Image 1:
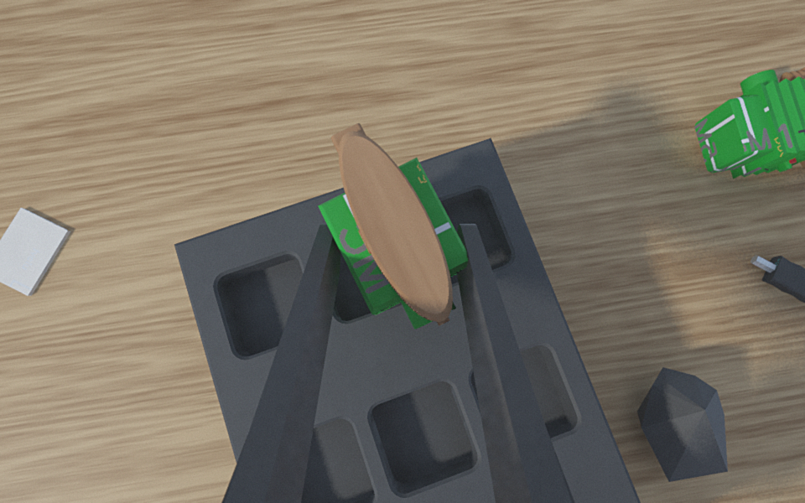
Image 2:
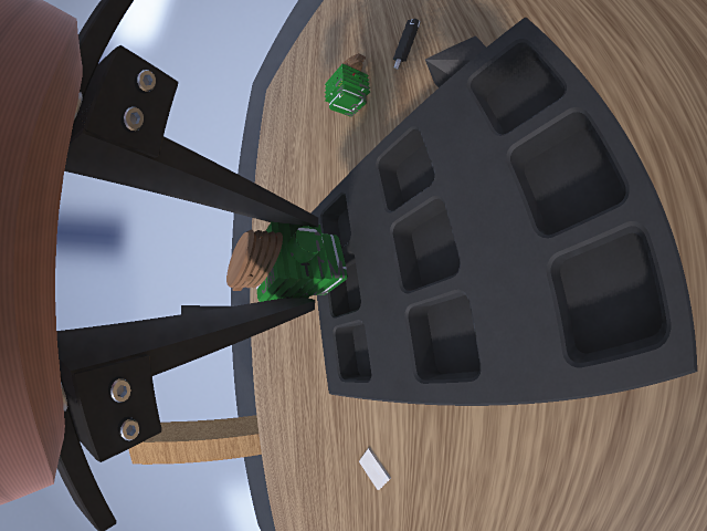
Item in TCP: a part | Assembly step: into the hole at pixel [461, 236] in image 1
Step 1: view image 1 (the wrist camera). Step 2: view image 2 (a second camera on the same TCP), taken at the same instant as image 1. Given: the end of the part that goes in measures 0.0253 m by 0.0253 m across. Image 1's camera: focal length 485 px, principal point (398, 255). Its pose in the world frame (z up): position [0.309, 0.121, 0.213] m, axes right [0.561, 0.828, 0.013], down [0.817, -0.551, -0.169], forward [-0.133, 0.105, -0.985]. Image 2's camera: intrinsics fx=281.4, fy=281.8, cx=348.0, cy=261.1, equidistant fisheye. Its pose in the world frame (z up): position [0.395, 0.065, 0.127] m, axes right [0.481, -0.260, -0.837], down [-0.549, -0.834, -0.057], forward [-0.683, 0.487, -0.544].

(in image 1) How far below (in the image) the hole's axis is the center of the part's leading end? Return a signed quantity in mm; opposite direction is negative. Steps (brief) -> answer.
Tip at (395, 251), hole at (461, 236)
Gap along the axis ≈ 3.5 mm
Pushed straight in, it lands at (395, 253)
Its miss has a component of 17.6 px down in the image
Scale that way ≈ 2.86 px/mm
Offset = 17.6 / 2.86 = 6.2 mm
Final answer: +6.2
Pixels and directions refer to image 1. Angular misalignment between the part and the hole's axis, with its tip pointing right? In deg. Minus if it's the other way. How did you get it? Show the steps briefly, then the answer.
Tip at (395, 251)
50 mm back along its center line: (394, 224)
If it were straight, that would be at (397, 213)
The difference has a component of 2.7 px left
At about 4.3 px/mm, that's 2.7 / 4.3 = 0.6 mm
Its tail end leans asin(0.6 / 50) = 1° that way, so its tip points right
Final answer: +1
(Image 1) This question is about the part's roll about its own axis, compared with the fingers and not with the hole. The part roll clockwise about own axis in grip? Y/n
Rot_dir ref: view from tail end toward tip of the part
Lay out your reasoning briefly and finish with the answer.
Across its tip, its midline runs from (363, 267) to (427, 235)
Square in the fingers, that would run from (359, 251) to (431, 251)
So it's rolled about 27° counterclockwise
Final answer: No
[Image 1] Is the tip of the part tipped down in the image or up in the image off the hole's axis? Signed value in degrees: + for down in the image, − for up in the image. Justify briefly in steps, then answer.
Tip at (395, 251)
50 mm back along its center line: (394, 224)
If it were straight, that would be at (397, 213)
The difference has a component of 10.5 px down in the image
At about 4.18 px/mm, that's 10.5 / 4.18 = 2.5 mm
Its tail end leans asin(2.5 / 50) = 3° that way, so its tip points up in the image
Final answer: -3
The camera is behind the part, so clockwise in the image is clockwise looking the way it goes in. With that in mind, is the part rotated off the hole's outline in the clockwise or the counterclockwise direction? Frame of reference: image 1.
It's rotated off in the counterclockwise direction.
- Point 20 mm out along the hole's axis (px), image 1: (471, 222)
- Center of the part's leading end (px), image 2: (331, 266)
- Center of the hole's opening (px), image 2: (333, 225)
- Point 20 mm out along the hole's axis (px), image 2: (301, 221)
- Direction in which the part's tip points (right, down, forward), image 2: [0.81, 0.04, 0.59]
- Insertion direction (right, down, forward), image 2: [0.84, 0.06, 0.54]
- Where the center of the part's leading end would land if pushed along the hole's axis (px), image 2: (337, 266)
